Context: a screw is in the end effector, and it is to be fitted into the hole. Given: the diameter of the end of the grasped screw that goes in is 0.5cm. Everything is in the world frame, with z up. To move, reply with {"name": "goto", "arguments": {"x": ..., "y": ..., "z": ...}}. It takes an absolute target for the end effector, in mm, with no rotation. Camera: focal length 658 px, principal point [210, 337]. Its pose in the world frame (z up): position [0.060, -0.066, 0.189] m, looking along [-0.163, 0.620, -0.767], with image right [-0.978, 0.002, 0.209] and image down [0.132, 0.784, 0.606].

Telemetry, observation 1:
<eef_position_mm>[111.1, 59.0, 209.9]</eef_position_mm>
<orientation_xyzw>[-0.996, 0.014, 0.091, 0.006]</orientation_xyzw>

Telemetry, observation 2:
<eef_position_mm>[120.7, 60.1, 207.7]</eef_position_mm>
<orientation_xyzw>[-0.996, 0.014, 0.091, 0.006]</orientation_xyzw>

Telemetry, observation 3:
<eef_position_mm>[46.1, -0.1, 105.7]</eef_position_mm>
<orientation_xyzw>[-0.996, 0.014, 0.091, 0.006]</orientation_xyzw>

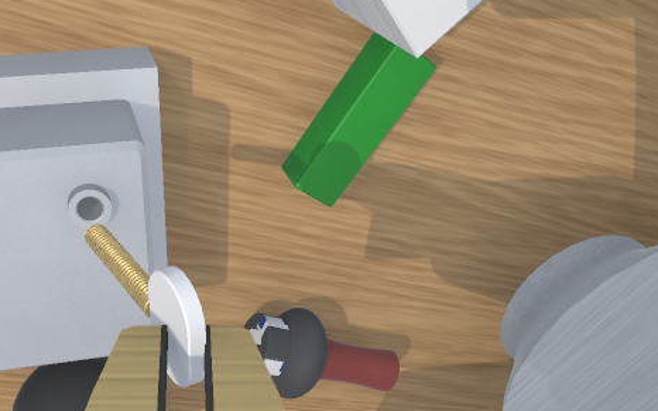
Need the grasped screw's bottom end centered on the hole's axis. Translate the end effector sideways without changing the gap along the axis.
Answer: {"name": "goto", "arguments": {"x": 46.4, "y": 4.2, "z": 105.7}}

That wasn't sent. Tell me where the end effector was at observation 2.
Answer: [120.7, 60.1, 207.7]
